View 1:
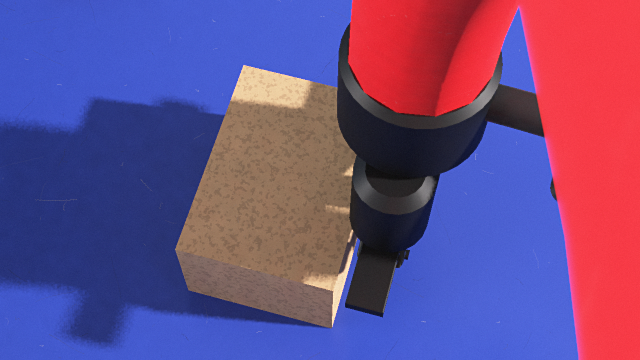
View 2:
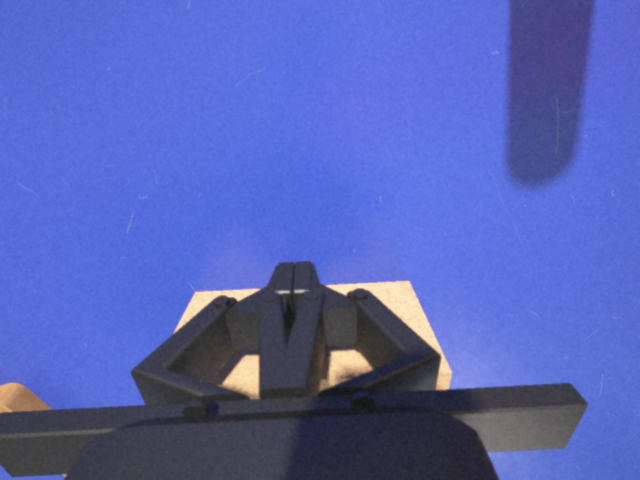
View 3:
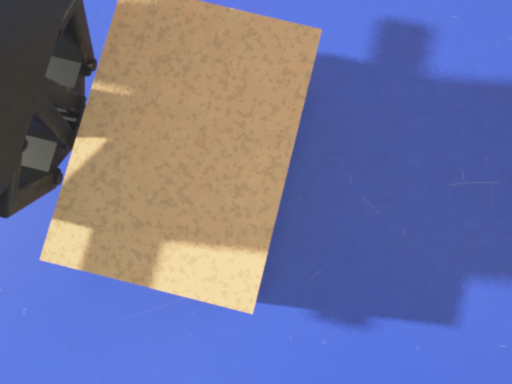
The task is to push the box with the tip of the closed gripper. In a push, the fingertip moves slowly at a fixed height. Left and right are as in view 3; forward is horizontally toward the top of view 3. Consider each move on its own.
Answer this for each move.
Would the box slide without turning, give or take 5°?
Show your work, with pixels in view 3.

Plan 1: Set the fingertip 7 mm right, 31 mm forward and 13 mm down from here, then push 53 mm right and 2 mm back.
Center of mass: (194, 156)
Path: (101, 68) to (222, 73)
Looking along the push, its line passes 41 mm left of the center of mass.
Pushing on the left turns it clockwise.
Answer: No.

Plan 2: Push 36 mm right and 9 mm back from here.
Center of mass: (194, 156)
Path: (71, 130) to (159, 152)
Looking along the push, its line passes 1 mm right of the center of mass.
That leaves almost no lever to turn it.
Answer: Yes.

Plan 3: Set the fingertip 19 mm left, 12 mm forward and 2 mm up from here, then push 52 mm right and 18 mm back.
Center of mass: (194, 156)
Path: (22, 101) to (152, 144)
The line of the push goes through the center of mass.
That leaves almost no lever to turn it.
Answer: Yes.
